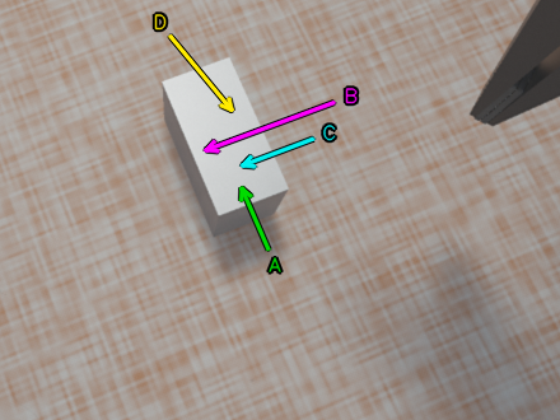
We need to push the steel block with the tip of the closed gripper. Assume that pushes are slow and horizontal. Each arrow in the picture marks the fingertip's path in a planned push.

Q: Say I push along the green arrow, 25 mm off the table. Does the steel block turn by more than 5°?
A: No
